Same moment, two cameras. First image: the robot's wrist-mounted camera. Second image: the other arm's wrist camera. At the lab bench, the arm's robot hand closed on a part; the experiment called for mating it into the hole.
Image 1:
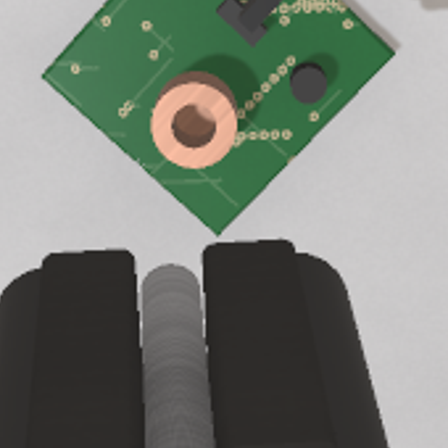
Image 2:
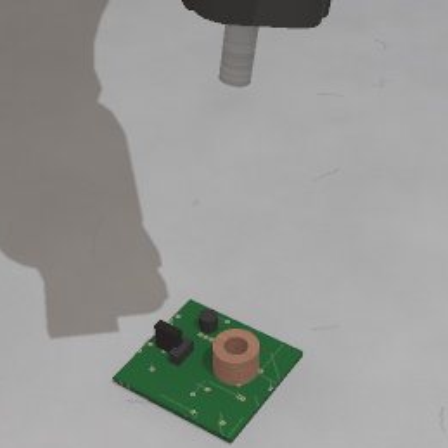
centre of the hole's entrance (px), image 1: [194, 126]
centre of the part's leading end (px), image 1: [170, 290]
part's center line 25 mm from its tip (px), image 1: [178, 417]
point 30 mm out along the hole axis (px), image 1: [186, 178]
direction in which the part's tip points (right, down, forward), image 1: [-0.04, -0.53, 0.84]
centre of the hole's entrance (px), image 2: [236, 345]
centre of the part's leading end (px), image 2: [234, 79]
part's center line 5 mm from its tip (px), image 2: [238, 53]
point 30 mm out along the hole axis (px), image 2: [235, 259]
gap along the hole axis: 75 mm
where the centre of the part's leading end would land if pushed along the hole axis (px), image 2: [235, 345]
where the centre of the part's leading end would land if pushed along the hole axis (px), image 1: [194, 126]
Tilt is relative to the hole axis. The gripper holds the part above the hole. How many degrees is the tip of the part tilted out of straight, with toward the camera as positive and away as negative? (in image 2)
+6°
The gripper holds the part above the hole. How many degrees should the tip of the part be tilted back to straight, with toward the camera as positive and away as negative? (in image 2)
-6°
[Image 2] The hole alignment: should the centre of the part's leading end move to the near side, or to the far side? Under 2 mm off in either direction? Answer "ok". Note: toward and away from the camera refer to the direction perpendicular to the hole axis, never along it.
ok
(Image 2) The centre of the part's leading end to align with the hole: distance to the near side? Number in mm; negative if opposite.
0
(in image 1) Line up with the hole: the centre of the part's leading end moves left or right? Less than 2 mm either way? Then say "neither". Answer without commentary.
neither
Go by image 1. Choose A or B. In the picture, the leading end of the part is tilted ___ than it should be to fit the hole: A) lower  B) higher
B
